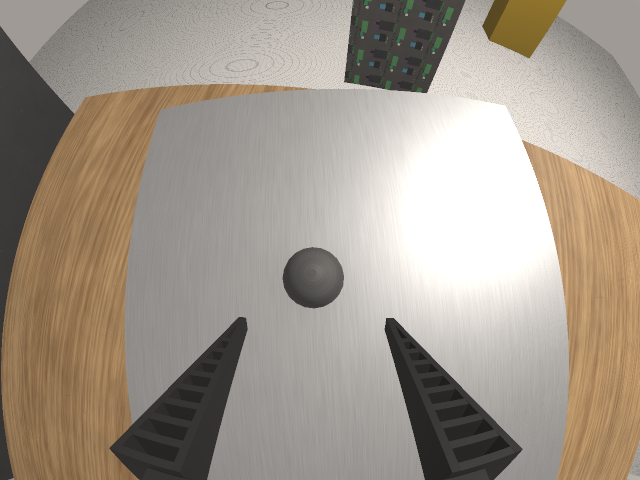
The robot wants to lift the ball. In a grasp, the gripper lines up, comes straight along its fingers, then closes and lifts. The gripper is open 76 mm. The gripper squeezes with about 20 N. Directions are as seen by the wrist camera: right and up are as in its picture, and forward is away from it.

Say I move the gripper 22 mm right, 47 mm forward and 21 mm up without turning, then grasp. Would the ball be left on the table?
Yes.

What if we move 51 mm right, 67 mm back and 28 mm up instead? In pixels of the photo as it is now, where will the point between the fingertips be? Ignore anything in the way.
[473, 296]

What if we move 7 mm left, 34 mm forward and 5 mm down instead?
[305, 317]

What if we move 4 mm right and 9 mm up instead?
[323, 308]

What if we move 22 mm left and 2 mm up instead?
[274, 321]

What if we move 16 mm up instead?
[316, 295]

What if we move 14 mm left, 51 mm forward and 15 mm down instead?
[297, 323]

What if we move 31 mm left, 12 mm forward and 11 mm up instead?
[263, 300]

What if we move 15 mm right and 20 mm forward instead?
[341, 315]
